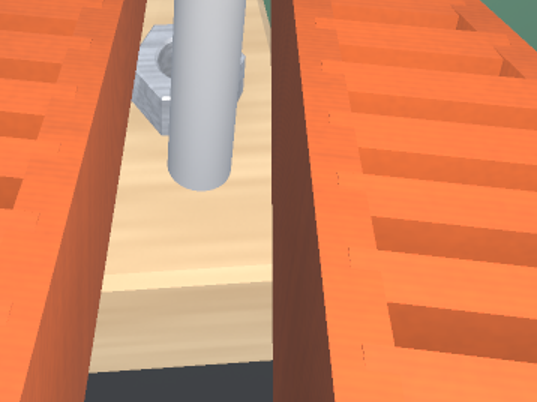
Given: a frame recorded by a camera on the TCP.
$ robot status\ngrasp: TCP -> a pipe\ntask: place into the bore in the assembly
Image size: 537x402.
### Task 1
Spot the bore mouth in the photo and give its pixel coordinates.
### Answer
[187, 57]
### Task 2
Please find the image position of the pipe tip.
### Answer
[199, 165]
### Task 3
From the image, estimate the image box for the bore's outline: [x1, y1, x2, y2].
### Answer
[157, 37, 216, 79]
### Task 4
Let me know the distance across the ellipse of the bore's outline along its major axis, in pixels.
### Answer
59
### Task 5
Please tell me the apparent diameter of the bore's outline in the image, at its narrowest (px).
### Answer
43
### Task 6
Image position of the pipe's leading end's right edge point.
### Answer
[231, 167]
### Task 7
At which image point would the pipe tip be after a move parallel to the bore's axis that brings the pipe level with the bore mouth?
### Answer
[198, 175]
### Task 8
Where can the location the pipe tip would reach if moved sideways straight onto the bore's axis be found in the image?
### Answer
[187, 48]
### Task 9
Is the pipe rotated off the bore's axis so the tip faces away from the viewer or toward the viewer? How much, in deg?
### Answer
5 degrees toward
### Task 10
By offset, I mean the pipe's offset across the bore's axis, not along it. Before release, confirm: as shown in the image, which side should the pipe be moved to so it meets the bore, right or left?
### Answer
Left
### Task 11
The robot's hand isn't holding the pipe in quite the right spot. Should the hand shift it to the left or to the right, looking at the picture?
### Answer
It should shift it to the left.
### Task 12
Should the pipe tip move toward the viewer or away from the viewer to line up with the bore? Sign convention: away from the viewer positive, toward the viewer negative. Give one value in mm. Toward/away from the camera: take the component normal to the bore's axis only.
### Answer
26.4
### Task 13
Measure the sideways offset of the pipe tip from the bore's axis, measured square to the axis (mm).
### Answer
26.6
